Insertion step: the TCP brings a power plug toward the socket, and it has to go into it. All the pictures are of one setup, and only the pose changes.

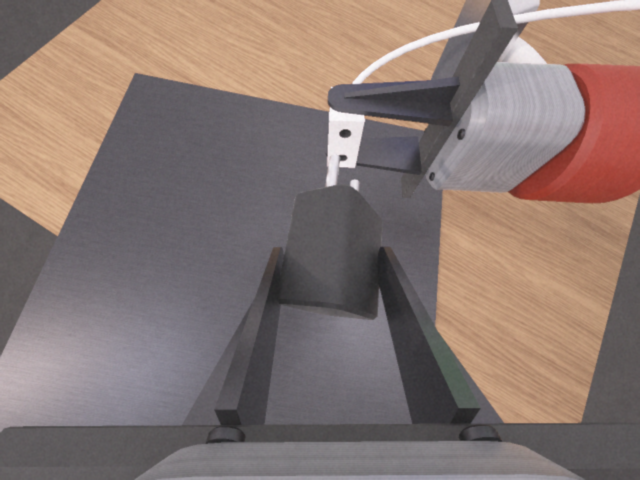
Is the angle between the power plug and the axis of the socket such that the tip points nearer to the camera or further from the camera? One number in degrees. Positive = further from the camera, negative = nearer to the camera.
-1.3

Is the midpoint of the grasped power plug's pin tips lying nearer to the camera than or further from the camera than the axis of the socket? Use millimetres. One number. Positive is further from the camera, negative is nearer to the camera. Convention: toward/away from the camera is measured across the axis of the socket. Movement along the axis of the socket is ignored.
-19.5

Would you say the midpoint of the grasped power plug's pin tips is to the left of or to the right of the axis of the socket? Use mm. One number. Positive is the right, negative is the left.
1.2

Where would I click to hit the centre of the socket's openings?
(343, 146)

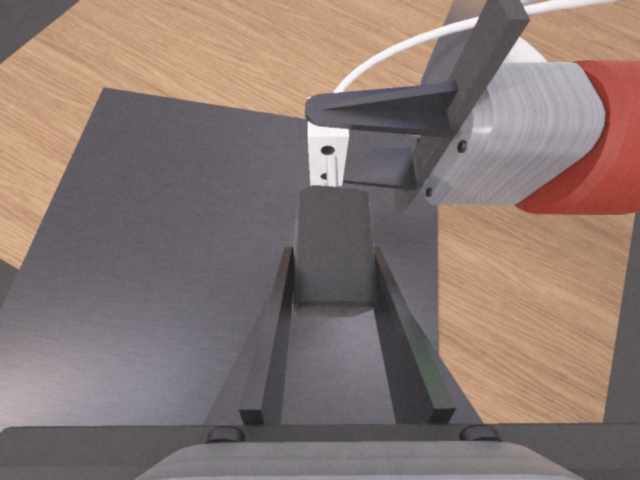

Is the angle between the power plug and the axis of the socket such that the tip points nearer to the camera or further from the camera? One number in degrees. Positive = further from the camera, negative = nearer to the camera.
0.0

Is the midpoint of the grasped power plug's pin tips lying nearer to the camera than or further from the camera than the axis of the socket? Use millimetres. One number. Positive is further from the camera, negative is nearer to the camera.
-6.2

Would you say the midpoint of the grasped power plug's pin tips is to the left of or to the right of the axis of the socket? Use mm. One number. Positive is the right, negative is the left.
0.3

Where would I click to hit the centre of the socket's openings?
(327, 164)

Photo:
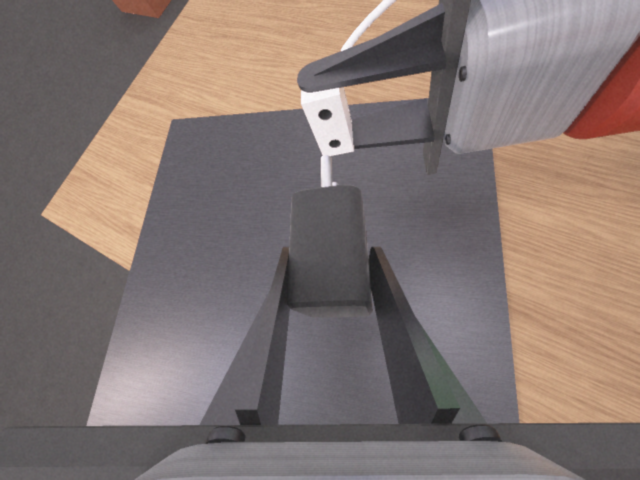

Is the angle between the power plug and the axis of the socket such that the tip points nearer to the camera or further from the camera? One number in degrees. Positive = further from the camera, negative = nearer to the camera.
0.0

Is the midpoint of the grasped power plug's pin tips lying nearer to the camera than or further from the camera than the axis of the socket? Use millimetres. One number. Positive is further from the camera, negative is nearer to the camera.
-2.0

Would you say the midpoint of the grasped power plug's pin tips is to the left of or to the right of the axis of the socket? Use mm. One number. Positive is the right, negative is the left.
-0.4

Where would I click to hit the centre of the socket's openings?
(330, 130)

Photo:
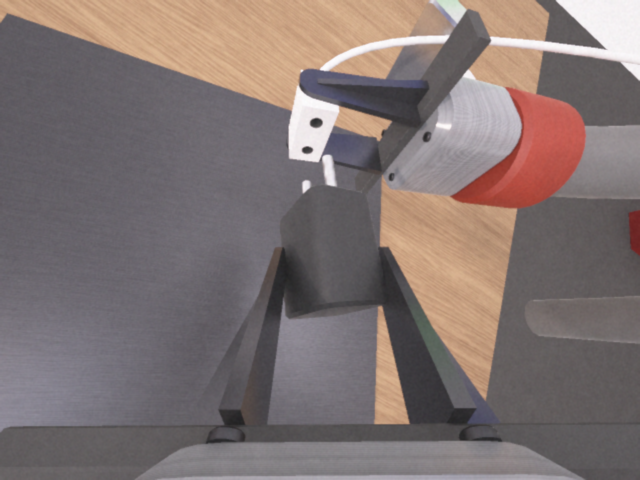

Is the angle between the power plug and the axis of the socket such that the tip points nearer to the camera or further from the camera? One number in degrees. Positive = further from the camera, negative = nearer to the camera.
-1.0

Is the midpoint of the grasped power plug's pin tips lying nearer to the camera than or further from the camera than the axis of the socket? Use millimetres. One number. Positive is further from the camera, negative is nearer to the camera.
-8.6

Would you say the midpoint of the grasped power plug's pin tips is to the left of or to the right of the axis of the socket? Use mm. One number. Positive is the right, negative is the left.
1.2

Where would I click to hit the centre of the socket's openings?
(311, 137)

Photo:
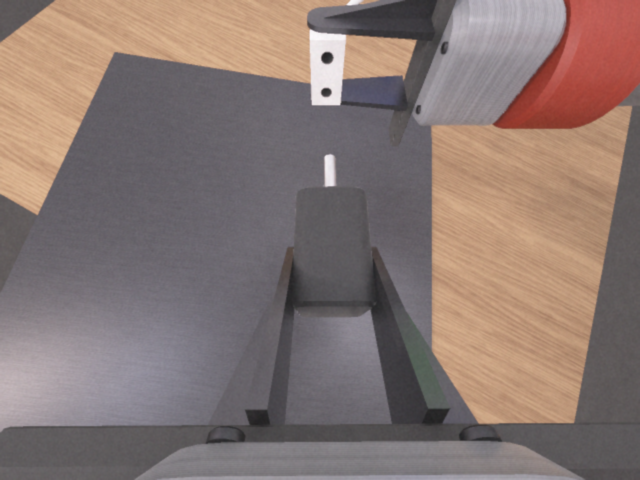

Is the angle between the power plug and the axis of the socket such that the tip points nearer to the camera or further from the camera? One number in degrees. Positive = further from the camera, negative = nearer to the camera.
0.0

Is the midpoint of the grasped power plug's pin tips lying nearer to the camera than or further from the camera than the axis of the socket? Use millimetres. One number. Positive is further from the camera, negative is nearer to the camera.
0.0

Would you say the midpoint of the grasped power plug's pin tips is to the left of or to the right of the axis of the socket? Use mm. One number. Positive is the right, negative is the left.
0.0

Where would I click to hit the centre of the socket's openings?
(326, 76)

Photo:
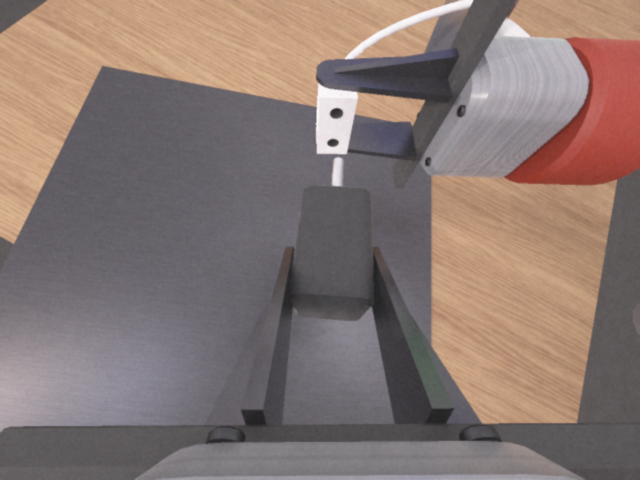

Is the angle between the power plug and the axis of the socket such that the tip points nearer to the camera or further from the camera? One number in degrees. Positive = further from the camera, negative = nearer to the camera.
4.1

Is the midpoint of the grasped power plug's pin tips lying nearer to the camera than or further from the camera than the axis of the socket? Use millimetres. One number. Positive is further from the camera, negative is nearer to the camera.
-2.3

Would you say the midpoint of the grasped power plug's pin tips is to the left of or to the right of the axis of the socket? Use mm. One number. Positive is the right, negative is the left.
0.4

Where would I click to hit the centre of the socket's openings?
(334, 129)

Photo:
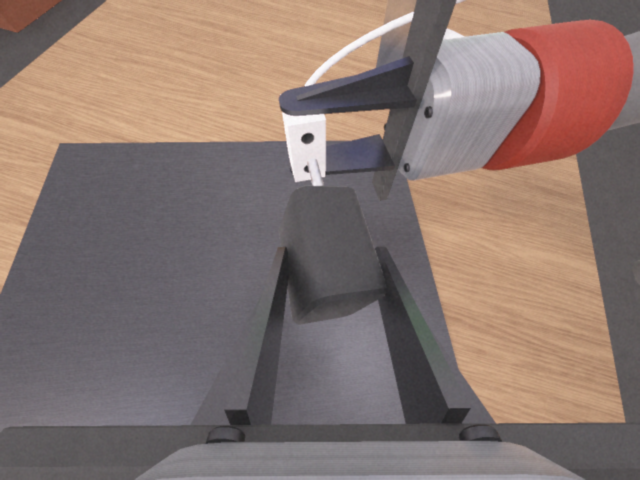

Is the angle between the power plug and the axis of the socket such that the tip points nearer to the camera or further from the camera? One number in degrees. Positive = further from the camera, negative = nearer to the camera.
-2.9

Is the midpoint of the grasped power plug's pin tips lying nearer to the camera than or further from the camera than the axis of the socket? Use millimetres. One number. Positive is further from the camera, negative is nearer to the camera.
-4.1

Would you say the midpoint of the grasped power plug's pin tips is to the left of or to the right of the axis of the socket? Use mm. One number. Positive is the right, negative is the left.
-3.9

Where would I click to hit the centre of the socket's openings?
(308, 154)

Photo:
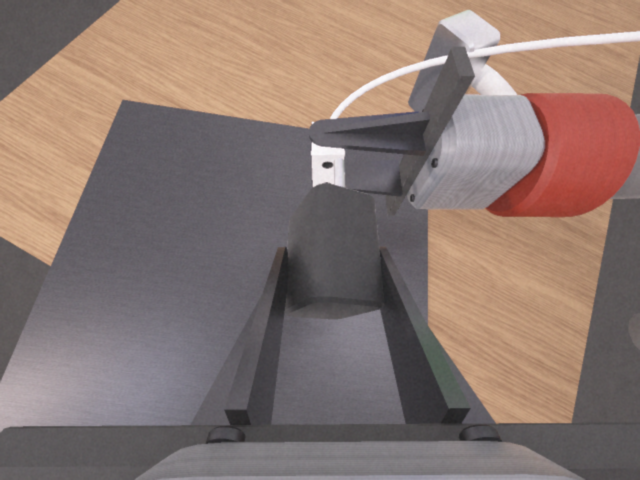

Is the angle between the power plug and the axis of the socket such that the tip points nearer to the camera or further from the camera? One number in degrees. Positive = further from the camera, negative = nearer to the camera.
2.2

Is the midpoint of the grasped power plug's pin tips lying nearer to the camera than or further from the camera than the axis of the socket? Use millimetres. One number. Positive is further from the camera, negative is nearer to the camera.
-28.6

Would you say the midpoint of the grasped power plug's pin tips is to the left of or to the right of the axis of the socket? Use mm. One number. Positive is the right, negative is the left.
0.8

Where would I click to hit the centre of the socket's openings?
(327, 175)
